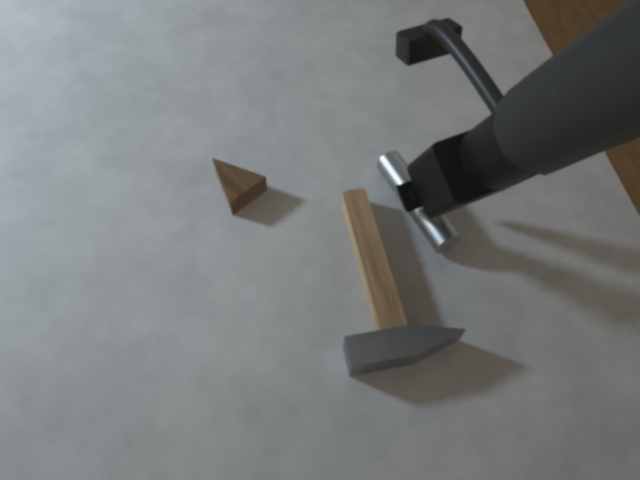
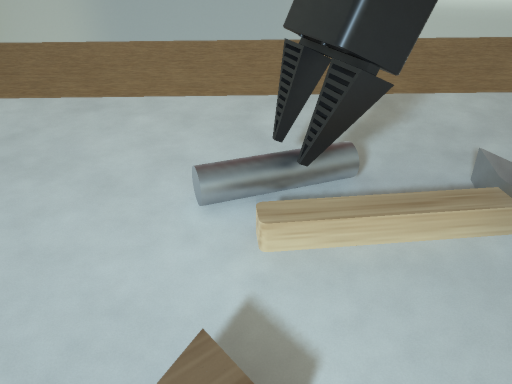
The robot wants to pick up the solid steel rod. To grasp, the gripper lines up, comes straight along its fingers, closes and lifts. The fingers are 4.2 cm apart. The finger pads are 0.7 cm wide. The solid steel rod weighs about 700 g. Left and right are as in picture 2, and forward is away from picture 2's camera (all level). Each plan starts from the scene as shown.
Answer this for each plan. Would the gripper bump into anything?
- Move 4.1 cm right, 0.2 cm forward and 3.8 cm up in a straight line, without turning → No
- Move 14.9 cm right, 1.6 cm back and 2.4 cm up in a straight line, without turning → No
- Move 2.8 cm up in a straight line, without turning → No
